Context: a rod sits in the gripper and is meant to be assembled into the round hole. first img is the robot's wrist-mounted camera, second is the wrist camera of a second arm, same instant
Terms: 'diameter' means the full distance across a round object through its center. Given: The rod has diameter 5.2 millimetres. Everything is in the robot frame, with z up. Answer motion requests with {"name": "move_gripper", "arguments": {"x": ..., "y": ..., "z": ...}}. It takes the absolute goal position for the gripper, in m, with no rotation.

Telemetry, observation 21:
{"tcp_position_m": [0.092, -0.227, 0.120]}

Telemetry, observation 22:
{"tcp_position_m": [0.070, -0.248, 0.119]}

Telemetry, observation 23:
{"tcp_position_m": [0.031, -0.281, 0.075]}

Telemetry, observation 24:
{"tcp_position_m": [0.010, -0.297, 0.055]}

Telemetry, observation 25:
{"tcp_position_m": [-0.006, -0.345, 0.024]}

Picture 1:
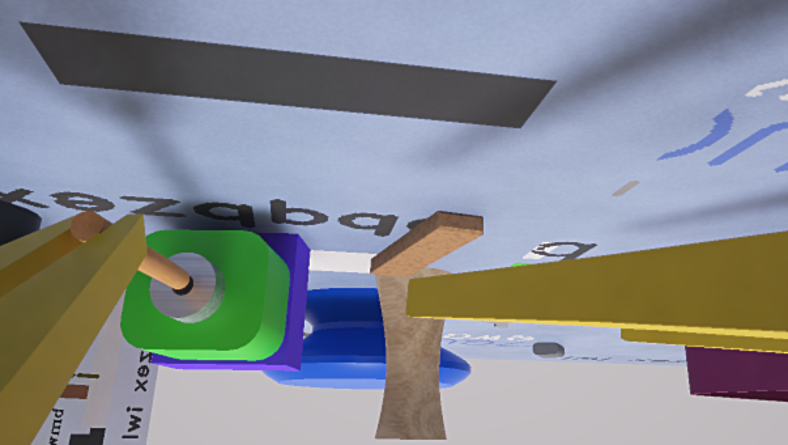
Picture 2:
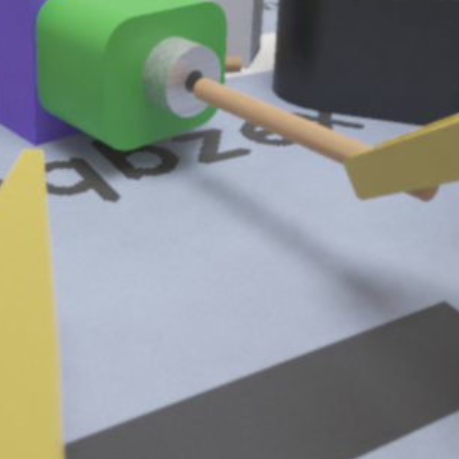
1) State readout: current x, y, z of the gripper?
[-0.006, -0.345, 0.024]
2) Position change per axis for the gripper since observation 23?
[-0.037, -0.064, -0.051]
